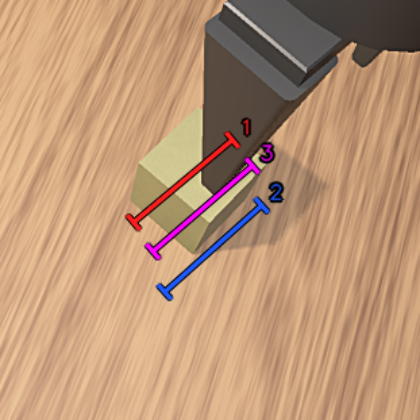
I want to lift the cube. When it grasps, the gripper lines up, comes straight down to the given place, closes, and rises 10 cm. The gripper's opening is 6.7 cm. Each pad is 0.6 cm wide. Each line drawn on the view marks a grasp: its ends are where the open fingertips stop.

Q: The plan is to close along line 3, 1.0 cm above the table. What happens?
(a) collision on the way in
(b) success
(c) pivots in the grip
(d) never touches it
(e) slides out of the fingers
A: b
